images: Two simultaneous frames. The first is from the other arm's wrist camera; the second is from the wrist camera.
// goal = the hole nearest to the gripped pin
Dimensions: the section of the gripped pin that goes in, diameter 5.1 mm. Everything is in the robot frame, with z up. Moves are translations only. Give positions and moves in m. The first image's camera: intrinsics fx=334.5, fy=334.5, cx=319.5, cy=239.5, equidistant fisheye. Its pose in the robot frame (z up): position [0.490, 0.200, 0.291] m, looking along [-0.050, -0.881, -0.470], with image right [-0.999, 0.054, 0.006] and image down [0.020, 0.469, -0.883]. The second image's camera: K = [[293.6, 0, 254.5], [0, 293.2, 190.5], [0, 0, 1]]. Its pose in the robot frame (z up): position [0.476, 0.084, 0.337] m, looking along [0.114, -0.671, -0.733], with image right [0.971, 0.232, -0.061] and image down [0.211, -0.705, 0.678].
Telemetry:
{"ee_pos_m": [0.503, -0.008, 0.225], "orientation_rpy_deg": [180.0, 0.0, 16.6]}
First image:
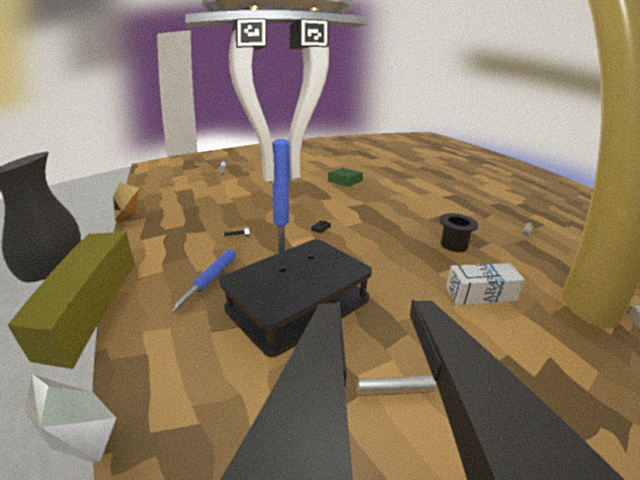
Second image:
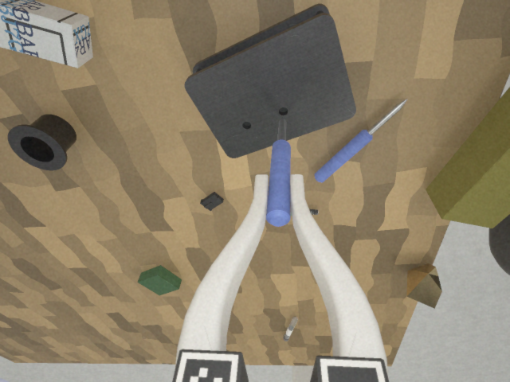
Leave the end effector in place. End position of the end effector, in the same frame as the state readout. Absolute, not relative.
[0.503, -0.008, 0.225]
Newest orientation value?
[180.0, 0.0, 16.6]
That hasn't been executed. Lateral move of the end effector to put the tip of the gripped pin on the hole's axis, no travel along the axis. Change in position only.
[-0.001, 0.003, 0.000]
